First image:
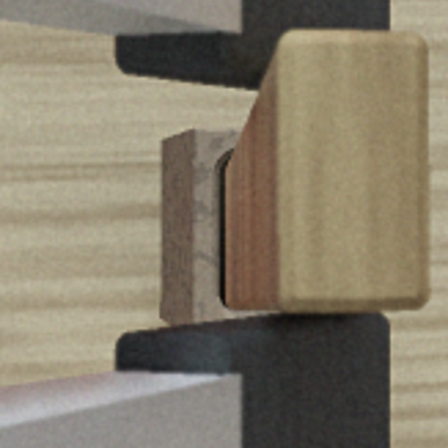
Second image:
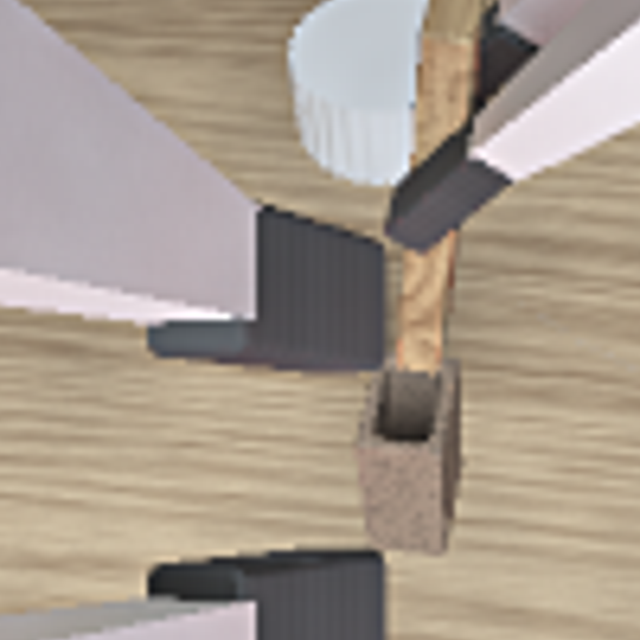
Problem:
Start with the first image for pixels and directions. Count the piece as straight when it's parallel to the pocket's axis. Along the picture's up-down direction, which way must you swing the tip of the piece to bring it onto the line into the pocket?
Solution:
Upward
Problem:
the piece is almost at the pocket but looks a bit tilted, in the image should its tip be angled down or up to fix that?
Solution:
its tip should be angled up.
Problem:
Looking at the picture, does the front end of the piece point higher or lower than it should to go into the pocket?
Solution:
lower
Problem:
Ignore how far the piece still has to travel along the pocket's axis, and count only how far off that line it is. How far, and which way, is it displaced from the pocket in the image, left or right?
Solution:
4 mm left
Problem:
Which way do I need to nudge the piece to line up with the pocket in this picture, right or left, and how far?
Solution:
Right, 4 mm
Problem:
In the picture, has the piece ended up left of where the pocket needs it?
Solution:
Yes
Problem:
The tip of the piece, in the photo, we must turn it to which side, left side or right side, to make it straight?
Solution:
left
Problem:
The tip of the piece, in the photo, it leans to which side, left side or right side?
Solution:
right
